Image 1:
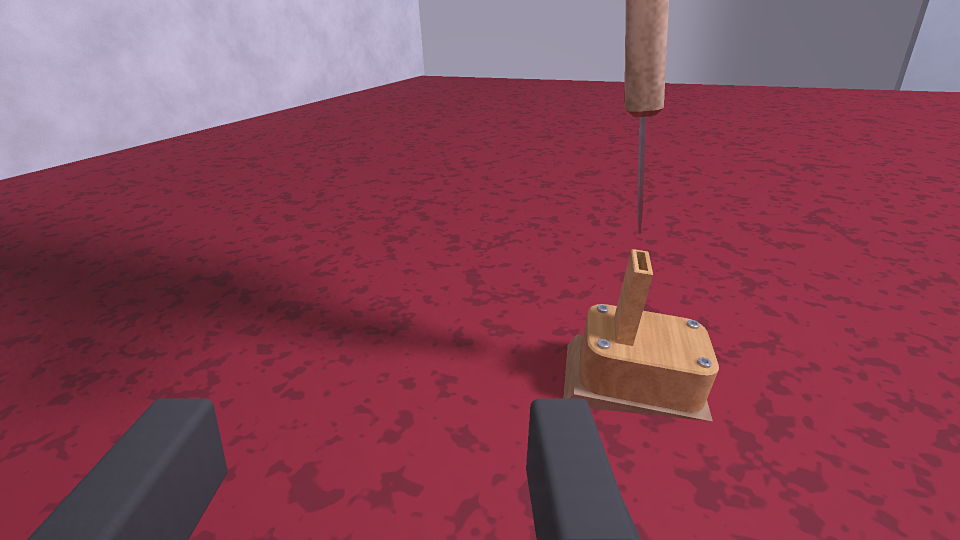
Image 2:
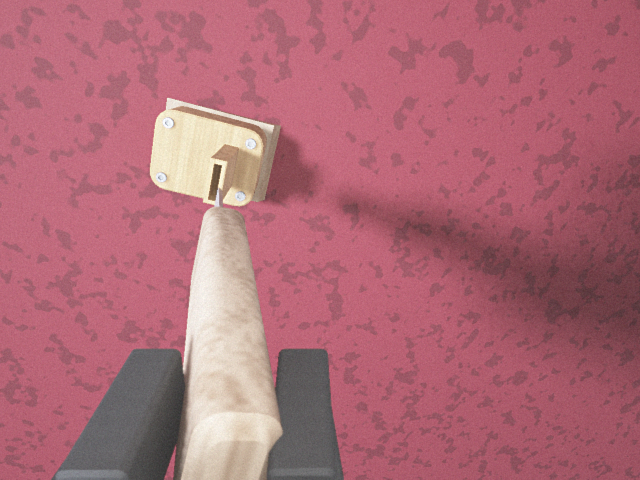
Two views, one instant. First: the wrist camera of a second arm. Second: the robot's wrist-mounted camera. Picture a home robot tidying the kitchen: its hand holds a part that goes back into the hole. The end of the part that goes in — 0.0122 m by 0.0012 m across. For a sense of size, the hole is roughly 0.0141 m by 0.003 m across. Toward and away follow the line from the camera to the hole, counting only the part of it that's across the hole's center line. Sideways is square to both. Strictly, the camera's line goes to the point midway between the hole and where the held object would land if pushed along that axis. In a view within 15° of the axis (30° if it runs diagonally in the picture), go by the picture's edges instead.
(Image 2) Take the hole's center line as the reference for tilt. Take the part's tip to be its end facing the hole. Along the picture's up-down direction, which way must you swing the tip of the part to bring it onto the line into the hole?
Downward
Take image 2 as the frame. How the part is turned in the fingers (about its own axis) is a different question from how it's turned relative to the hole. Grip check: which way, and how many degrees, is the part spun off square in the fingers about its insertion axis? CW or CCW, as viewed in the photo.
CW 15°
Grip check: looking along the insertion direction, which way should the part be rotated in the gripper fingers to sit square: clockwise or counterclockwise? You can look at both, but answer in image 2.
Counterclockwise
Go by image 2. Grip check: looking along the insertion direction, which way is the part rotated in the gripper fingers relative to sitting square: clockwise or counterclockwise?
Clockwise
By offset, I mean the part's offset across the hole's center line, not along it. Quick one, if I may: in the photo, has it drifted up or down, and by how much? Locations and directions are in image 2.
Down, 3 mm
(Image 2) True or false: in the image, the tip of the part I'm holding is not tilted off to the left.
False
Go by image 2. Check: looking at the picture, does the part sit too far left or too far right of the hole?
Too far right
